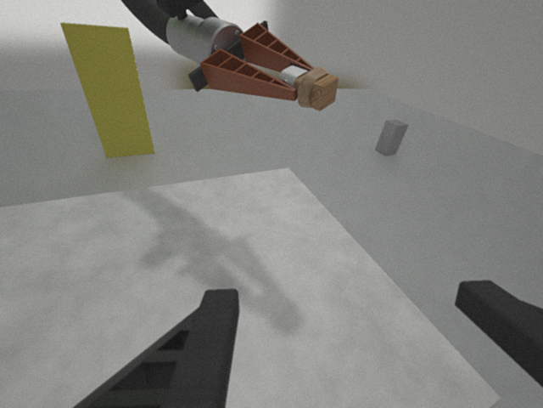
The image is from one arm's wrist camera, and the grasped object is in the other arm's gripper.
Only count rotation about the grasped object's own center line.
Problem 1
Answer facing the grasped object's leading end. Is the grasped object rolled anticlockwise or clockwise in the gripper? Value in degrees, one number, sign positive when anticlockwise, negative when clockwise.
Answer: -11
